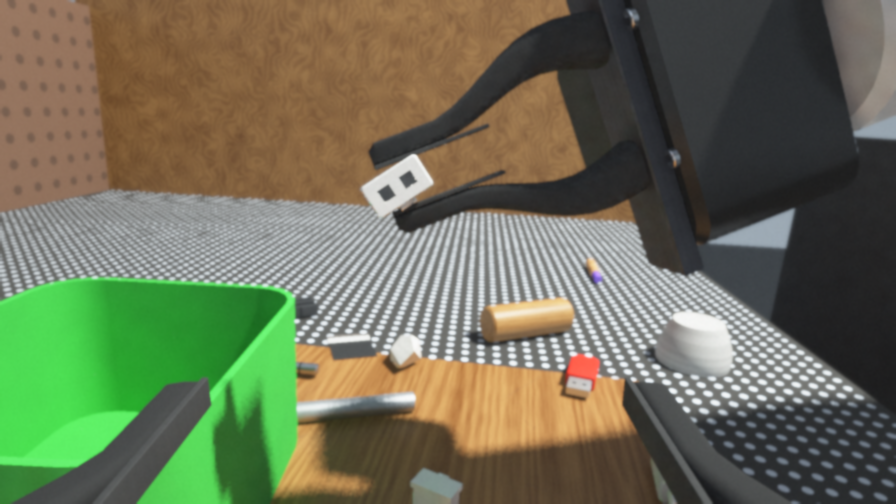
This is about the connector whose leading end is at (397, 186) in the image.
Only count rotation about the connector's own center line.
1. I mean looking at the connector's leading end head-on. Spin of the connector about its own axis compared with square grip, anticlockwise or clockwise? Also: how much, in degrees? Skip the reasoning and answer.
12° anticlockwise
